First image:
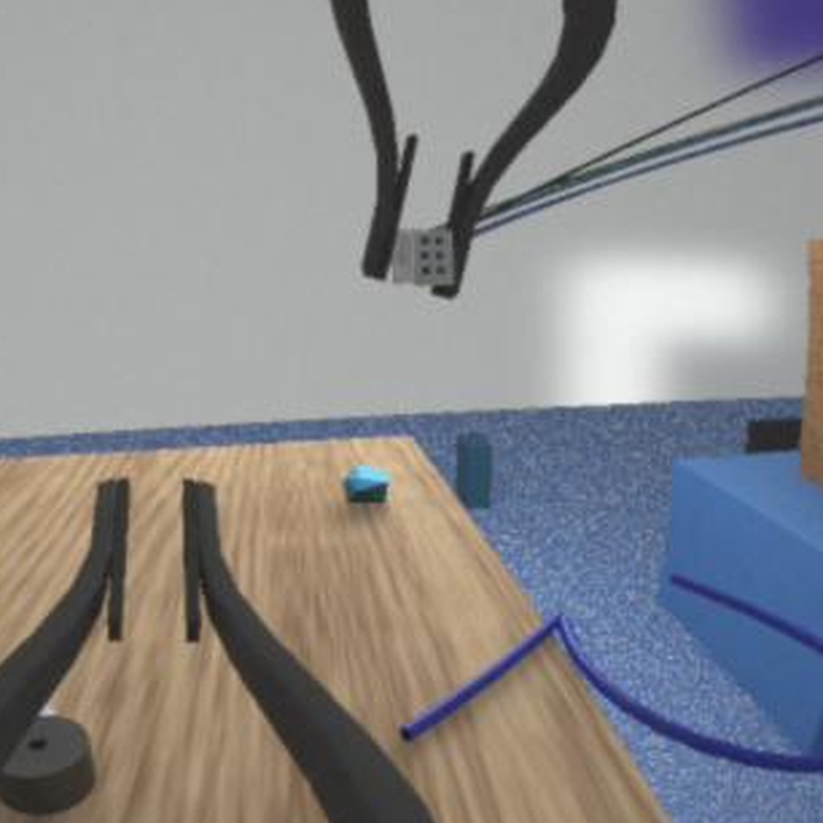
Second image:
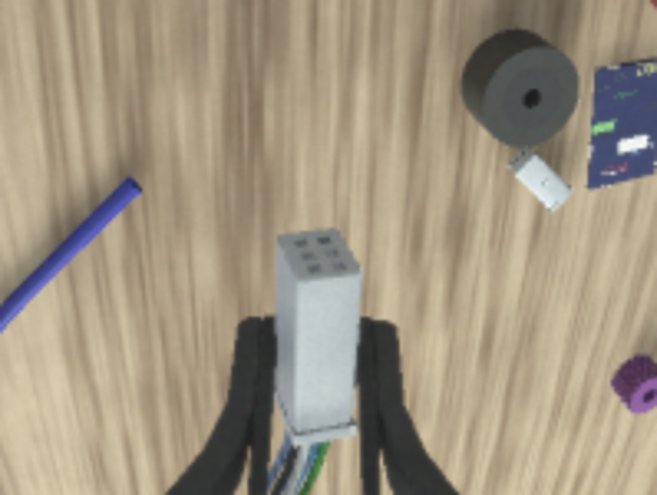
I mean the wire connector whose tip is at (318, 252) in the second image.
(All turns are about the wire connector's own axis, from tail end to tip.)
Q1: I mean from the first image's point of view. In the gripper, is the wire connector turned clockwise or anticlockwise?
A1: Anticlockwise
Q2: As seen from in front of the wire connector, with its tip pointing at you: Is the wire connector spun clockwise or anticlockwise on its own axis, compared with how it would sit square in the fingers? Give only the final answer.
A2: Anticlockwise
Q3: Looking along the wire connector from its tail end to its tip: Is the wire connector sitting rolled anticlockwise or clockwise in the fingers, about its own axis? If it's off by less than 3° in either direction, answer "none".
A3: Clockwise
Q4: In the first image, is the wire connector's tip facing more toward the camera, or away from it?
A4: Toward
